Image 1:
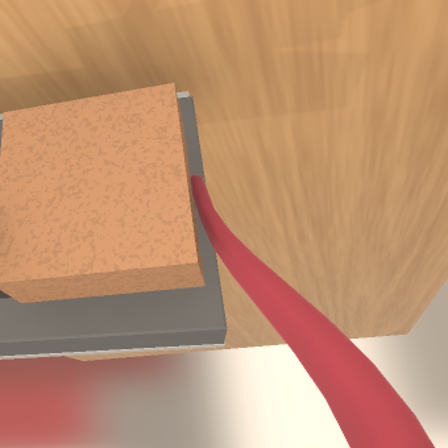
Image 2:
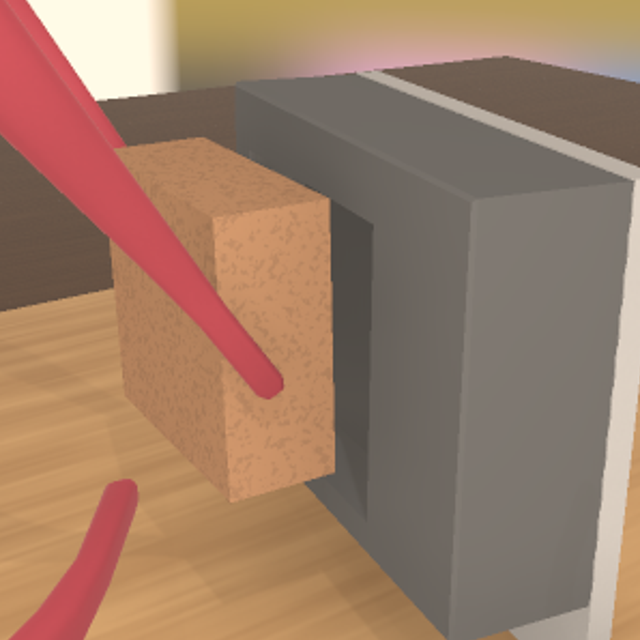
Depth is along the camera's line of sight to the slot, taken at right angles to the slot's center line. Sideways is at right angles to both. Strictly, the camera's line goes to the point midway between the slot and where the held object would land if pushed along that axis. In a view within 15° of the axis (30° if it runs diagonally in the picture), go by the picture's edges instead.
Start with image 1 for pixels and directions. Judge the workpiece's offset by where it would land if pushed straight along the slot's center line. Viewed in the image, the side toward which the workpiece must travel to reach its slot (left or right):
Left

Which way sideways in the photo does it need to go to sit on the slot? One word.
left

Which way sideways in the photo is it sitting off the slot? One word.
right

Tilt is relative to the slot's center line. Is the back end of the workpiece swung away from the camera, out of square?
Yes

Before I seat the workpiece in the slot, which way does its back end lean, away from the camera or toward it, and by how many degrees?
Away from the camera, by 3 degrees.

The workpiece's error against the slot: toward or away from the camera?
Toward

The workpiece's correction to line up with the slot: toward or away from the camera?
Away

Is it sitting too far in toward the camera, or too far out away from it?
Too far in toward the camera

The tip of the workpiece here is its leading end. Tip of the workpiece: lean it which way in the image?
Left
